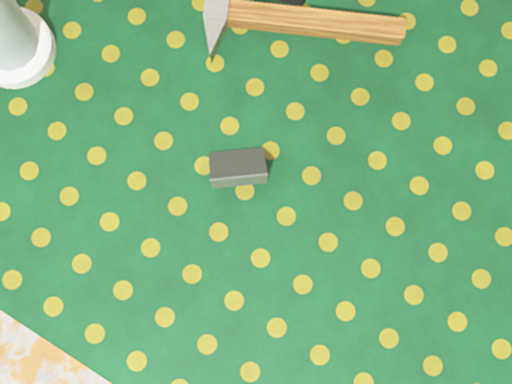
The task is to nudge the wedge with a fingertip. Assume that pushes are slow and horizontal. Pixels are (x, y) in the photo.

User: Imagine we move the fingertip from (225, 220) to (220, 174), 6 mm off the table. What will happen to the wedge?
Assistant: It slides, and turns clockwise by about 35° (seen from above).
